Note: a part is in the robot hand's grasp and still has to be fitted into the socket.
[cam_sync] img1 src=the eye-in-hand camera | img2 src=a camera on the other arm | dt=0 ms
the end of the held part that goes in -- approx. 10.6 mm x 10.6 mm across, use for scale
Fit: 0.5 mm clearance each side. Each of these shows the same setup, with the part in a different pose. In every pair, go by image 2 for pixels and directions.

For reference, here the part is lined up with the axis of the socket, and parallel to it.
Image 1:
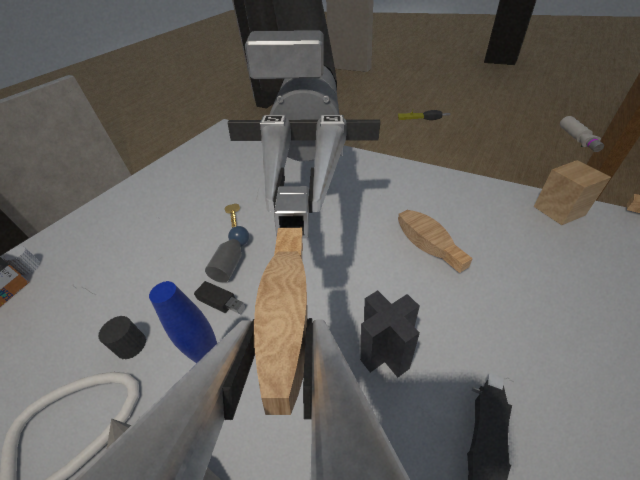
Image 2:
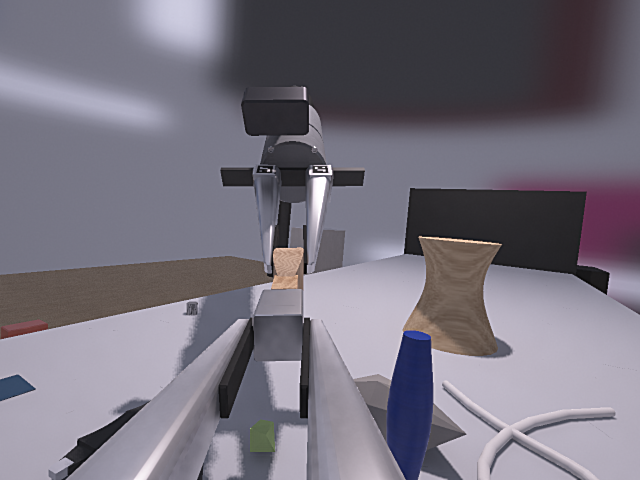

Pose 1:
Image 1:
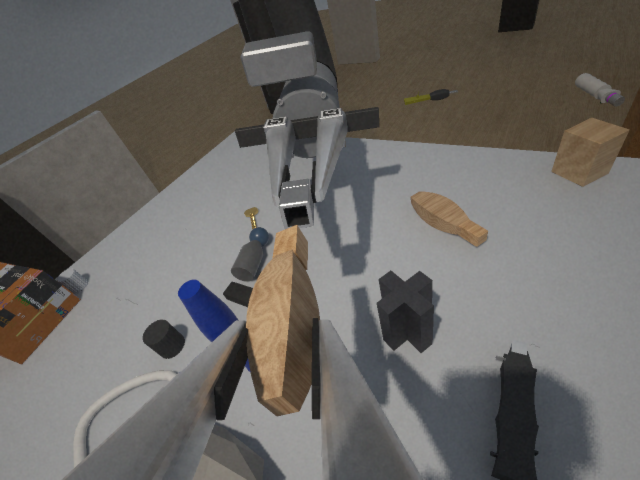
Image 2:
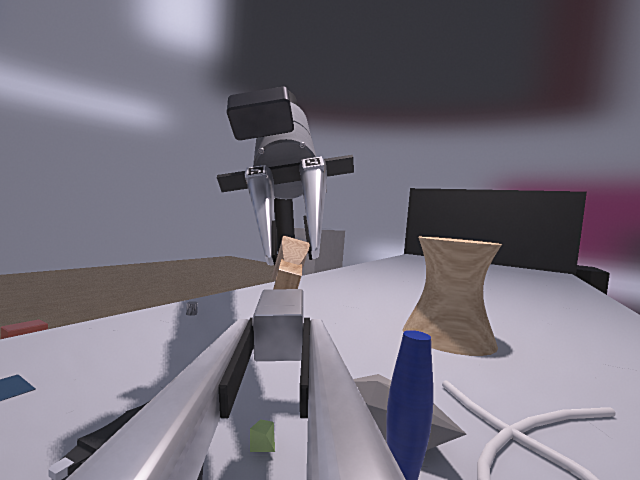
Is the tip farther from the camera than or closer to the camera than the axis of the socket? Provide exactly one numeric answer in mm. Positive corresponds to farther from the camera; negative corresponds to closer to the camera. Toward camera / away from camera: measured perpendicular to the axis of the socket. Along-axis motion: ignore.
-3.3
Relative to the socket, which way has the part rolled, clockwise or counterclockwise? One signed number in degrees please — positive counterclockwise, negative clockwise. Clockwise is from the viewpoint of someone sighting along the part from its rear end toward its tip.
16
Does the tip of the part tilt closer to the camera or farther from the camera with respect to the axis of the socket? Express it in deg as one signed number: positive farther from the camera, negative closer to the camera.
0
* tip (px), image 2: [287, 283]
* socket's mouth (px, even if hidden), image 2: [283, 308]
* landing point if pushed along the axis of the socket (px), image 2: [284, 300]

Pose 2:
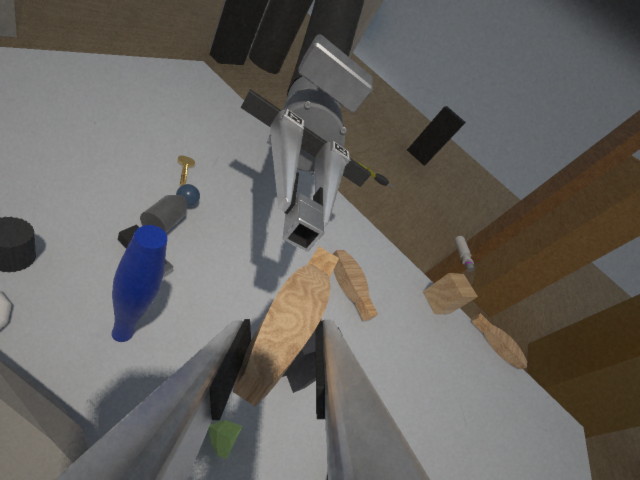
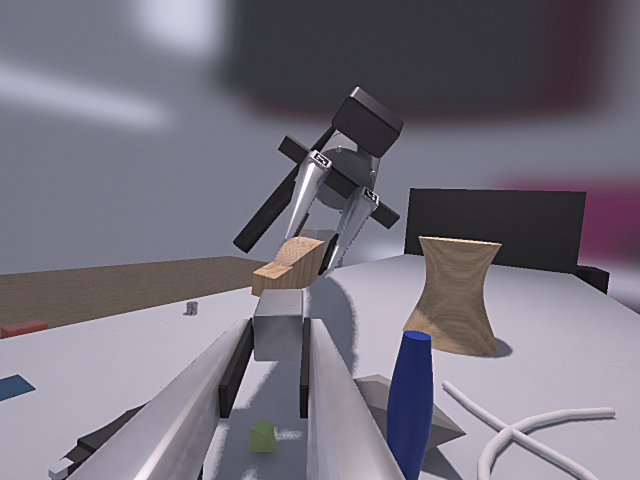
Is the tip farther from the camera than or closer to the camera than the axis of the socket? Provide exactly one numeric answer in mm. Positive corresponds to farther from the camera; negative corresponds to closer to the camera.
-1.0
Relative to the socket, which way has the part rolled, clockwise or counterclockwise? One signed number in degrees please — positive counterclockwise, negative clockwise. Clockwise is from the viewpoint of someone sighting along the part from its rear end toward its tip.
9
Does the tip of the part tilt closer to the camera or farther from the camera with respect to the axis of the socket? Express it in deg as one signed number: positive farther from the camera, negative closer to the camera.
7
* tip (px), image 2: [262, 287]
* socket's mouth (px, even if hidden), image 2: [283, 308]
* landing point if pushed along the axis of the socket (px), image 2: [257, 299]

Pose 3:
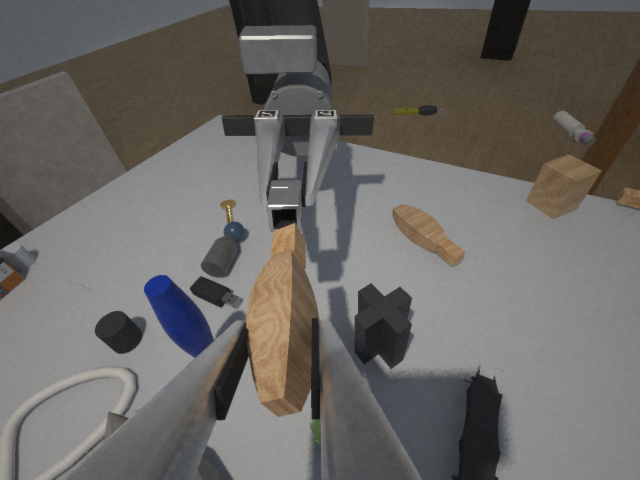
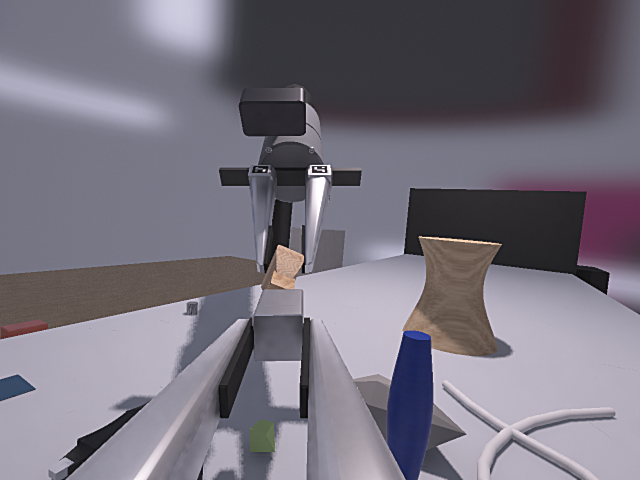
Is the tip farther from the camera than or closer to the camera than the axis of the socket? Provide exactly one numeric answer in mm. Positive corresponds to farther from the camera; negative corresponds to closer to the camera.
0.8
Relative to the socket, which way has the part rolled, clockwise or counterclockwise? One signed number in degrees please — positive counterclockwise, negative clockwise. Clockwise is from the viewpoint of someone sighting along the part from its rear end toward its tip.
24
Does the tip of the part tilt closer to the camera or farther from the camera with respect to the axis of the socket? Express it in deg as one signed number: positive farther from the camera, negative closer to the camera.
-1
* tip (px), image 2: [277, 298]
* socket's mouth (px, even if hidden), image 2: [283, 308]
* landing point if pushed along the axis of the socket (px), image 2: [275, 309]
